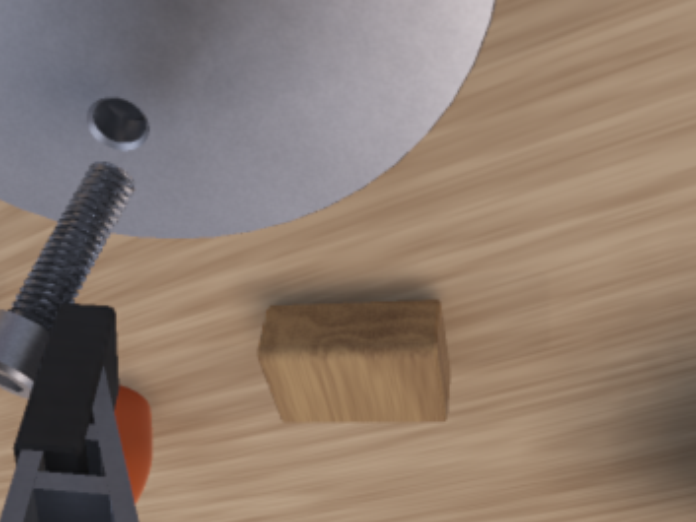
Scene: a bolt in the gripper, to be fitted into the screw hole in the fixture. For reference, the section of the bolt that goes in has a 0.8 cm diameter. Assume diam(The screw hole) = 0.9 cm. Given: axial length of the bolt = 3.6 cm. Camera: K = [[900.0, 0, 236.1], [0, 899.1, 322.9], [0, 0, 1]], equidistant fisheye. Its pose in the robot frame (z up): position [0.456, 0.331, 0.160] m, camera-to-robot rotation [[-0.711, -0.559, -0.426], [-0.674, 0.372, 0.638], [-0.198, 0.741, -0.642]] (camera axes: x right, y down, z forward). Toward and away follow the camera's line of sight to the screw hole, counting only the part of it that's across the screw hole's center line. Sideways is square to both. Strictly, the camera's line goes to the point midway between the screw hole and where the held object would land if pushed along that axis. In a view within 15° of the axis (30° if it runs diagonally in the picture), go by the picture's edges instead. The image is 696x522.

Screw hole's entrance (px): (117, 124)
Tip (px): (113, 176)
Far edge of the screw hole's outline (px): (108, 142)
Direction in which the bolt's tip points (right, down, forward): [0.38, -0.85, 0.37]
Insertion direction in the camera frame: [0.20, -0.74, 0.64]

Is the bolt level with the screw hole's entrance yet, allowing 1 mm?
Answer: No
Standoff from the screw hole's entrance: 12.3 mm
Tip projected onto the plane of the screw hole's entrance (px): (136, 128)
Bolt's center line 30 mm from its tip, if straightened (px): (47, 323)

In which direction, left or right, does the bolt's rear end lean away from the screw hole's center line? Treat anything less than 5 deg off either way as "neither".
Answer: neither

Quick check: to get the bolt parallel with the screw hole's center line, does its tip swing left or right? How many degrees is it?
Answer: Left, 4 deg

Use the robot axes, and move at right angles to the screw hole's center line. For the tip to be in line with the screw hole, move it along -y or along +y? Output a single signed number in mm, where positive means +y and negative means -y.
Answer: 1.8

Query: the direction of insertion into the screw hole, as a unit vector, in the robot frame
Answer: [0.00, 0.00, -1.00]

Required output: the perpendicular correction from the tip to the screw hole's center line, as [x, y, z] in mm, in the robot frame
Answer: [2.5, 1.8, 0.0]

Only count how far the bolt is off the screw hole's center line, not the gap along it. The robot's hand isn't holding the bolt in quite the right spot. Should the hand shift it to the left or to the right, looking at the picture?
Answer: It should shift it to the left.

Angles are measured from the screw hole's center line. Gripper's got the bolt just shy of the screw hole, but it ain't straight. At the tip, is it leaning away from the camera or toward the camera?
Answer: Toward

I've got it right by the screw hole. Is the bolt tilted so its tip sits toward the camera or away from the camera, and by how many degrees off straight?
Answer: Tip toward the camera, 20°
